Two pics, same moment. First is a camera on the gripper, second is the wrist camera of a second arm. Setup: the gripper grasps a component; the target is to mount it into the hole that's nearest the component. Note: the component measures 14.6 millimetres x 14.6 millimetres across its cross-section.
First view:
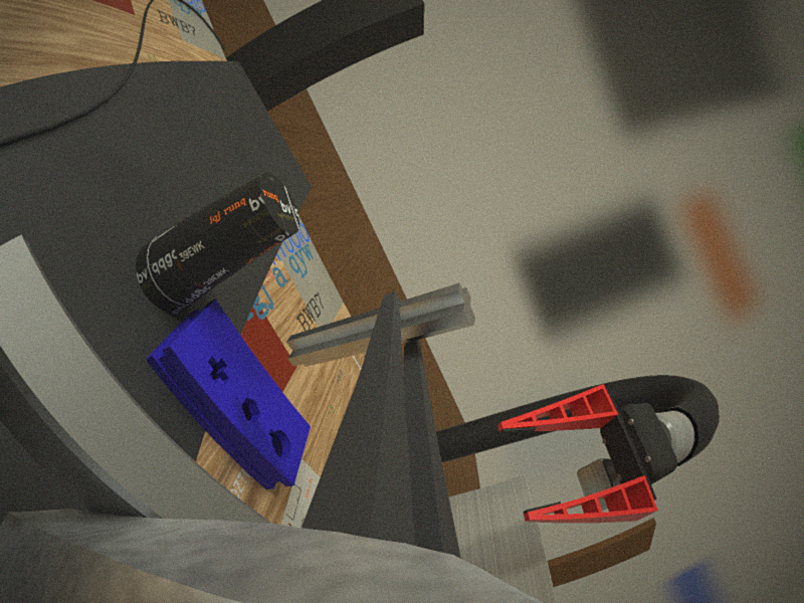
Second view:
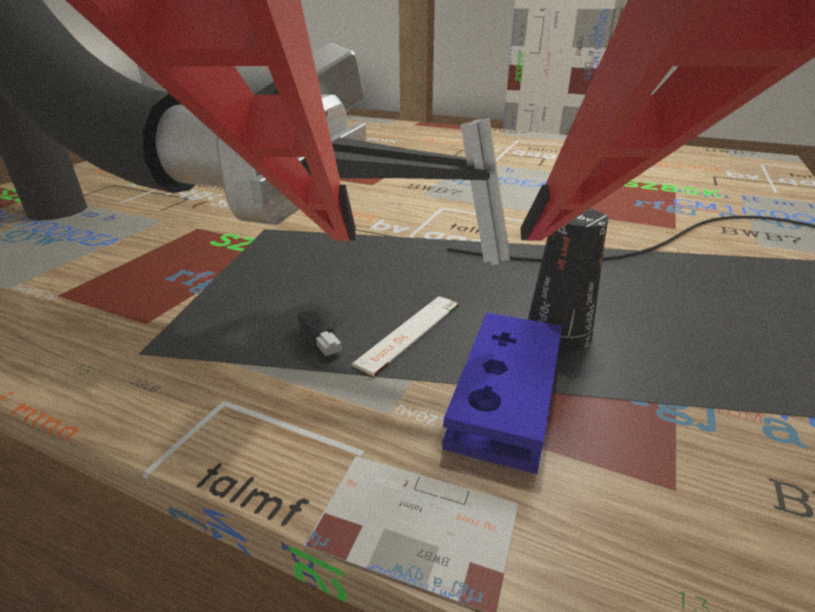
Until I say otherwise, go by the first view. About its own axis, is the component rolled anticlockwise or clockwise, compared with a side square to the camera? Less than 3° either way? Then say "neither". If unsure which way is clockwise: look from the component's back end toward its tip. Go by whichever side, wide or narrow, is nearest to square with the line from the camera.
Anticlockwise
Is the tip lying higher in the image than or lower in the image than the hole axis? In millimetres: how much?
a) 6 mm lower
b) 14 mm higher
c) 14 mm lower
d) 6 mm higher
a
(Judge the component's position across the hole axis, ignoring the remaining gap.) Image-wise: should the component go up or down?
Up
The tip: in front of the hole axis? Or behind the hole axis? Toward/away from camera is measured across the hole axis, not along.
In front
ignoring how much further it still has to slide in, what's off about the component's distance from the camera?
it's too close
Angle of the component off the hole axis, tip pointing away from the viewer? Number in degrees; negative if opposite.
14
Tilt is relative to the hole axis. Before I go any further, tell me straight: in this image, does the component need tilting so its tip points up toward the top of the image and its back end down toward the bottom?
No
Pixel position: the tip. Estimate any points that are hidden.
(297, 351)
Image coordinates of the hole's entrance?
(218, 370)
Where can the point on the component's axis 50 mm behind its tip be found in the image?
(396, 324)
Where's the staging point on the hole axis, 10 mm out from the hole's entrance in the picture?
(231, 365)
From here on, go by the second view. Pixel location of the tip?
(497, 259)
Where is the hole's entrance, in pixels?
(504, 339)
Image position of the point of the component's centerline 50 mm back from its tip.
(483, 173)
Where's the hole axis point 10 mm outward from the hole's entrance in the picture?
(505, 326)
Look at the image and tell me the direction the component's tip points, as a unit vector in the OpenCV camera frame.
[0.22, 0.88, 0.41]
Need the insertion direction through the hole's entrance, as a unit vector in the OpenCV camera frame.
[0.00, 0.85, 0.52]
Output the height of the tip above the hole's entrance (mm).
55 mm
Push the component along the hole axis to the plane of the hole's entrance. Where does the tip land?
(489, 338)
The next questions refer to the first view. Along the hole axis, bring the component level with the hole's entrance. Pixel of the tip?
(213, 383)
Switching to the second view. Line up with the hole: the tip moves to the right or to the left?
Right
